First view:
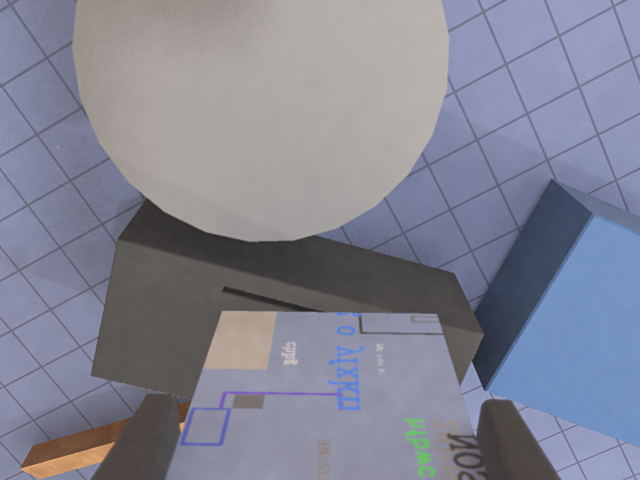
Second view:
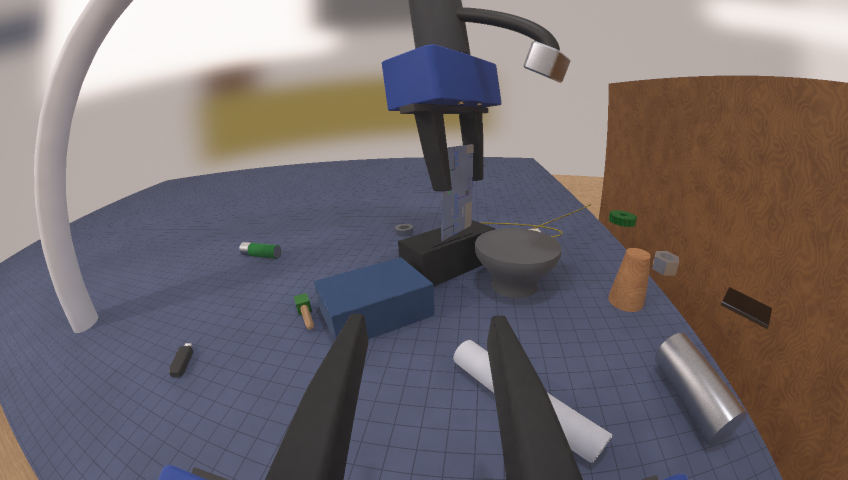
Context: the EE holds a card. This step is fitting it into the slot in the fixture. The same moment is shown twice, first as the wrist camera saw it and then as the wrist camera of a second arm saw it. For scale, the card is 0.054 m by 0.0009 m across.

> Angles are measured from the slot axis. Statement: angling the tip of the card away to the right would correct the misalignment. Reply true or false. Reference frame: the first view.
false

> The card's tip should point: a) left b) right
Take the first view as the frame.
a

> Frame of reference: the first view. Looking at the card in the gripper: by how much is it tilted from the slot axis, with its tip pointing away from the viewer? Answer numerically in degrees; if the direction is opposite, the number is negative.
1

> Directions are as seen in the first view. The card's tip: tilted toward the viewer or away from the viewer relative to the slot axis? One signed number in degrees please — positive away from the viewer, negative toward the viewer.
1

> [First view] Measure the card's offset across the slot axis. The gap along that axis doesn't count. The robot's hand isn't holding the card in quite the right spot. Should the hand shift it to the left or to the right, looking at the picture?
It should shift it to the left.

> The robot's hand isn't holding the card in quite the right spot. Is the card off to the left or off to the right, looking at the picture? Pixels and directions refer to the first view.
It's off to the right.

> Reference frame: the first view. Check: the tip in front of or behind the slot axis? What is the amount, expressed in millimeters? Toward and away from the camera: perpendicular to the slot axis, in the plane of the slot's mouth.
5 mm in front

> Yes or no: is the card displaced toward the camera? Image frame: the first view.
Yes

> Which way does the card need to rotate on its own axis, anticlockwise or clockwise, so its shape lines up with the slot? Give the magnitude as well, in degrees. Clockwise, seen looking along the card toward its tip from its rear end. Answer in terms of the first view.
16 deg clockwise

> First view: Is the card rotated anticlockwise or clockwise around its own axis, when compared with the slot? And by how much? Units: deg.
16 deg anticlockwise
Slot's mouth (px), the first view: (322, 314)
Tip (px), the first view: (329, 313)
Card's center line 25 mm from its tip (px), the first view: (328, 367)
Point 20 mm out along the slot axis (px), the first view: (323, 354)
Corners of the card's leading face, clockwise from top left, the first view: (227, 310), (431, 313), (431, 316), (228, 313)
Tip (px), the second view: (457, 232)
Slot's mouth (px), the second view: (453, 239)
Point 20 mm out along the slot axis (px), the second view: (453, 221)
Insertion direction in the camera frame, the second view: [0.04, 0.92, 0.39]
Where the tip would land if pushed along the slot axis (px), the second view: (457, 241)
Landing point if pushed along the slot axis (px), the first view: (328, 296)

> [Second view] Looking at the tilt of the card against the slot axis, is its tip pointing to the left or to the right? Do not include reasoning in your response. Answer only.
Left

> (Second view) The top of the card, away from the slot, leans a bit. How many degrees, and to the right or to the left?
2° to the right
